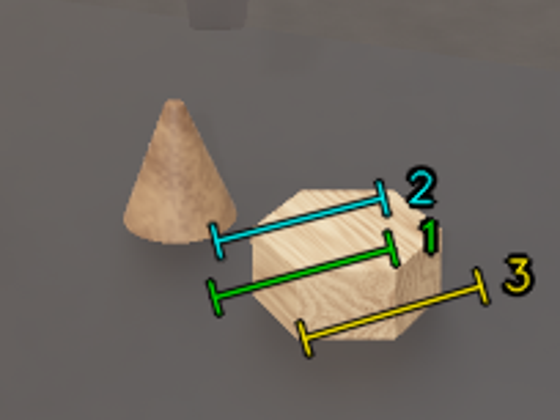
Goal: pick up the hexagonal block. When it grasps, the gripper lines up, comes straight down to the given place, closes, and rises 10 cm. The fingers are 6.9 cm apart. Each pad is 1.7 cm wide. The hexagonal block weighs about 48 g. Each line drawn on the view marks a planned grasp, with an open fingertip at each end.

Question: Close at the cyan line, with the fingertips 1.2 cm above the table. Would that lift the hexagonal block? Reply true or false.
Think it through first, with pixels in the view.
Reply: Open fingertips: (216, 241) and (382, 198)
Way in: clear.
The fingers overlap it by 1.5 cm from their tips.
They only catch its edge, so the first finger pushes it aside.
Answer: false
